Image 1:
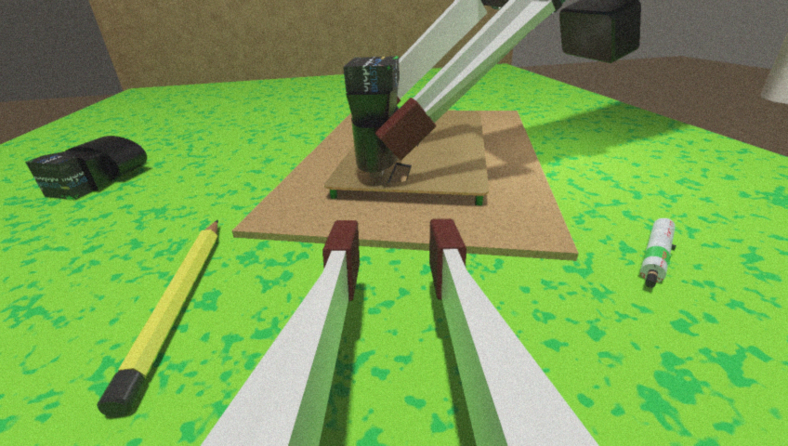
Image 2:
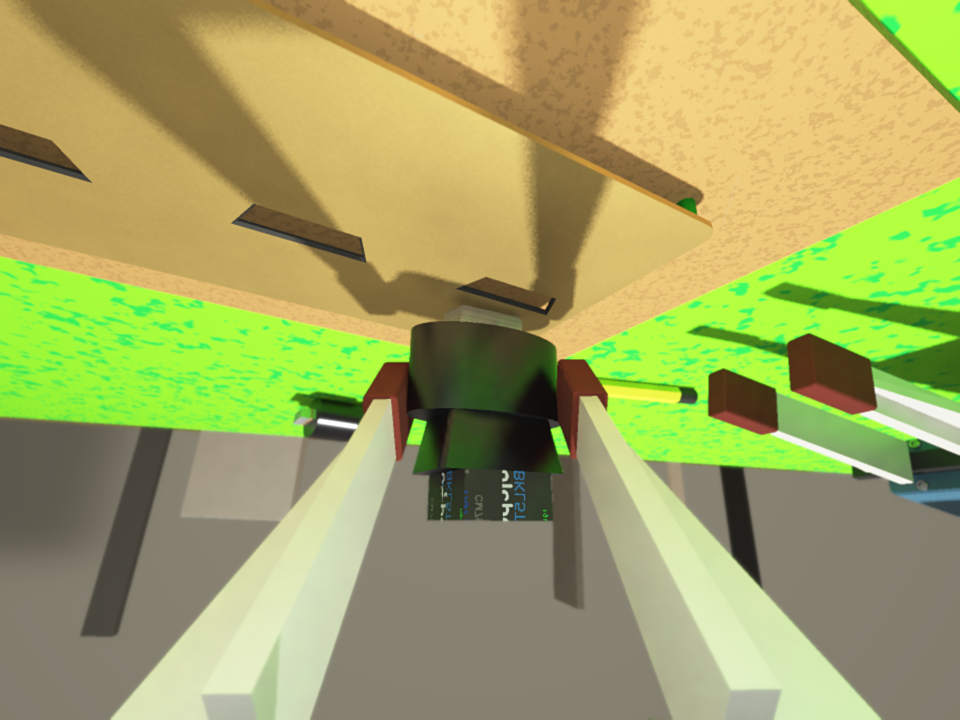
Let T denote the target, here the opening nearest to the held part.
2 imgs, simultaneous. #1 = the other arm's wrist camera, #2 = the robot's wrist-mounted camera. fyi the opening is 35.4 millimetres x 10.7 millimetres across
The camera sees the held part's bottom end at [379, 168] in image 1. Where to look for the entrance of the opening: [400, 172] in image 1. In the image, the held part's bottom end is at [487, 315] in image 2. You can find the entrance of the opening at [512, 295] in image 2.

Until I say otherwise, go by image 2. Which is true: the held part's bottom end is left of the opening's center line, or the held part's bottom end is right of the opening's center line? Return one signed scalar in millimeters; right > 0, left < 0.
-8.9
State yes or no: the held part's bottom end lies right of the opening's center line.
no
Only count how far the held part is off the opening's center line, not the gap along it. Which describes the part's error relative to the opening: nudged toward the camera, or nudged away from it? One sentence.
It's nudged away from the camera.
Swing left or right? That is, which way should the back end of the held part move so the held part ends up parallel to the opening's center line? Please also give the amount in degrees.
left, 2 deg
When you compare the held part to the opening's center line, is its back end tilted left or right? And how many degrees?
right, 2 deg
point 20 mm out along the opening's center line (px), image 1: [399, 145]
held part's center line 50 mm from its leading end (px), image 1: [374, 98]
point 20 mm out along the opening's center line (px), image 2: [511, 348]
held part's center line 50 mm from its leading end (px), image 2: [487, 449]
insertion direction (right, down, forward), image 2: [0.04, -0.94, 0.34]
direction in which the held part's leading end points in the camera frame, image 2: [0.00, -0.95, 0.33]
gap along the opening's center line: 1.6 mm
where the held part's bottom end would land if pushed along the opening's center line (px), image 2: [487, 311]
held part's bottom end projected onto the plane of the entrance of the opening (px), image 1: [379, 170]
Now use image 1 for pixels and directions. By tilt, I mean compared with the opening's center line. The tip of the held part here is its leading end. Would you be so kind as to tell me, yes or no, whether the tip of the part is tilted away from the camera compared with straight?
Yes
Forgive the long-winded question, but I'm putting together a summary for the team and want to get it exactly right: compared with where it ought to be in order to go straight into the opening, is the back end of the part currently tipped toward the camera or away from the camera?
Toward
